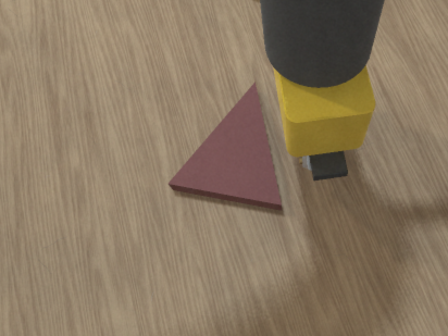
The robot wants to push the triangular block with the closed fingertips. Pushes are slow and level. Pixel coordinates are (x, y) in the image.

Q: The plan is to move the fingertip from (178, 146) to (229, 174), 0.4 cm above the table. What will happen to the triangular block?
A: It slides, and turns counterclockwise by about 45° (seen from above).
